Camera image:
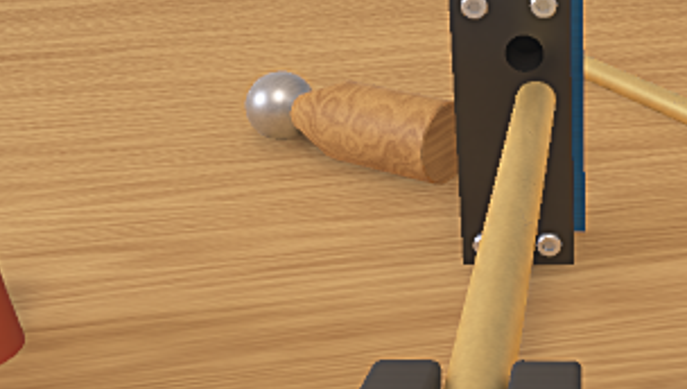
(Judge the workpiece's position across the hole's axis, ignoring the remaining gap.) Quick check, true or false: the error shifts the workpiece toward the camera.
False
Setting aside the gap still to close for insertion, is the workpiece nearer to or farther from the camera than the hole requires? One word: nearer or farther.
farther
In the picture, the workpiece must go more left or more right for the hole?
More left
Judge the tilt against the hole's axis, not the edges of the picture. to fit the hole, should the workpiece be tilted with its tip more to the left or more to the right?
left
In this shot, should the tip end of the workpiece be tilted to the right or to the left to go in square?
It should be tilted to the left.
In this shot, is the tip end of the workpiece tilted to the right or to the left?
It's tilted to the right.
